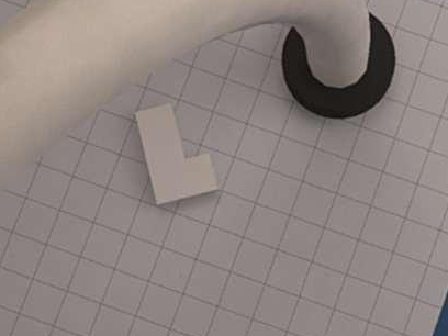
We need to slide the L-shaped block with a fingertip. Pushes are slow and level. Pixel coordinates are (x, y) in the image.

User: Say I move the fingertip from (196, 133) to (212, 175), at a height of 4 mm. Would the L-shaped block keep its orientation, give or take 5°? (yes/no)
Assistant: no
